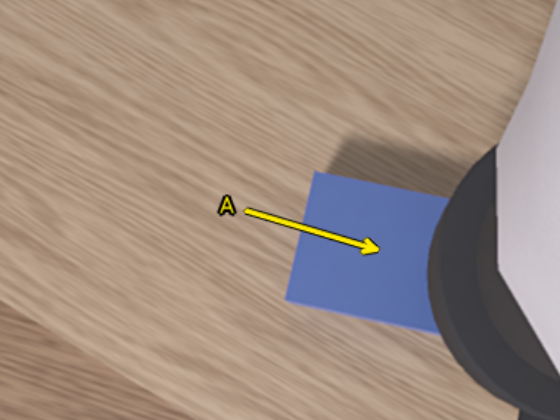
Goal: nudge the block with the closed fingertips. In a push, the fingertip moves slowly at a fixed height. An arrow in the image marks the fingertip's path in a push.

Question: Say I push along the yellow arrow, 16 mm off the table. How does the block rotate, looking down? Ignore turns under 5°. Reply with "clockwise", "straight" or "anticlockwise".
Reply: straight
